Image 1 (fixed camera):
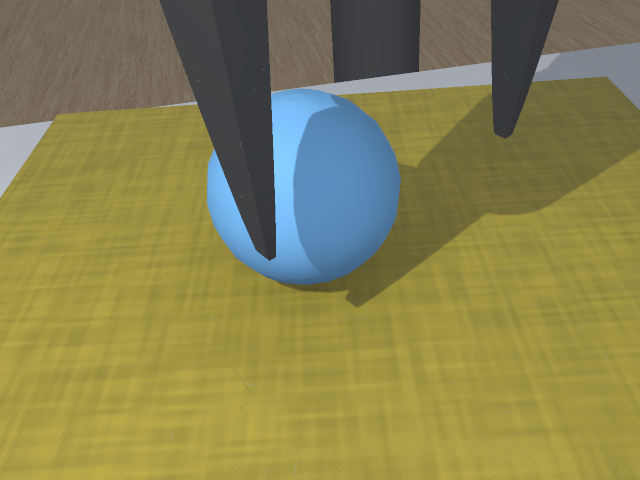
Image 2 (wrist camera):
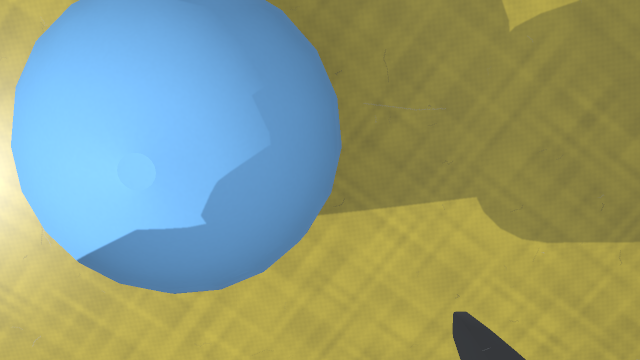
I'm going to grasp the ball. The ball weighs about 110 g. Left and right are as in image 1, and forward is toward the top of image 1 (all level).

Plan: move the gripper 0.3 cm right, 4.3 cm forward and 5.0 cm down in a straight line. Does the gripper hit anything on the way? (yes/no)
yes
